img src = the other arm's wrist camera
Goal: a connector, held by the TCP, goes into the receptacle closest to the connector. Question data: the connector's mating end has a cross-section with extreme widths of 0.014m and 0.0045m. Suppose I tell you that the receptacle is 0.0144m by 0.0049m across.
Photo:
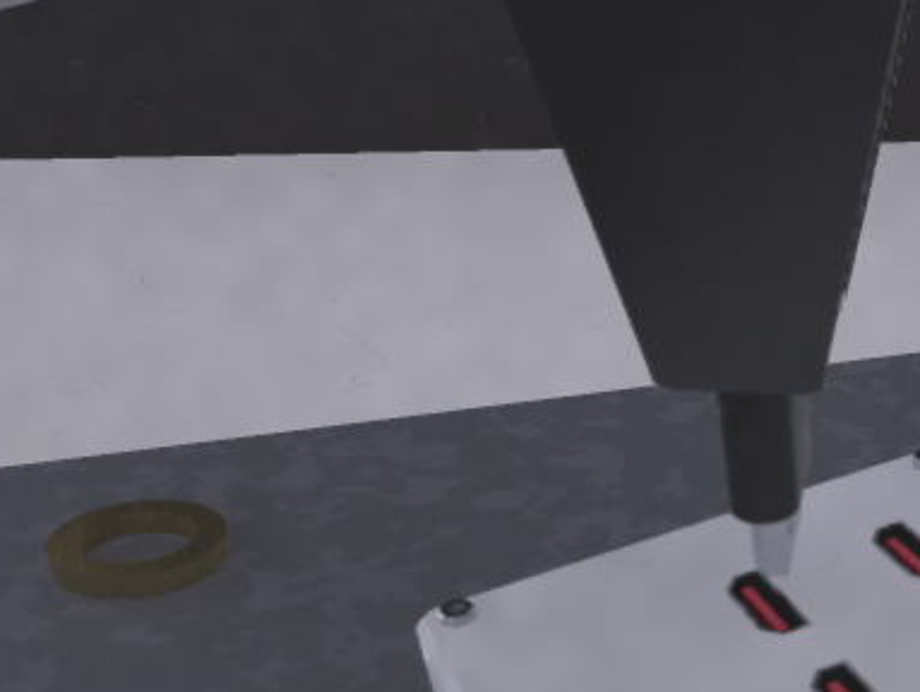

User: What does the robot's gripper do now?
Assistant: Swing the connector's tail end 2 degrees further from the camera, pivoting on its tip. Twist it 33 degrees anticlockwise, as seen from its tail end. Move the connector 2.6 mm to the left and 3.0 mm nearer to the camera. Then slide it straight in.

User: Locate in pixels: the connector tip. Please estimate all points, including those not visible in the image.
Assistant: (777, 544)

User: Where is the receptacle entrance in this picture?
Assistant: (763, 603)

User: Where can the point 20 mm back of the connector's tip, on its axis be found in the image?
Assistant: (764, 402)

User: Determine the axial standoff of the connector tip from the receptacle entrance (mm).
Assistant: 6.6 mm

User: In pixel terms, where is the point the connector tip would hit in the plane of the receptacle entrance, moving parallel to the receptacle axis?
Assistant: (782, 588)

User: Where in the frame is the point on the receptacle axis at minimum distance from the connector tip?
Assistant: (758, 558)

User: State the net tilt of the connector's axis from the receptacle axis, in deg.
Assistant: 2 degrees
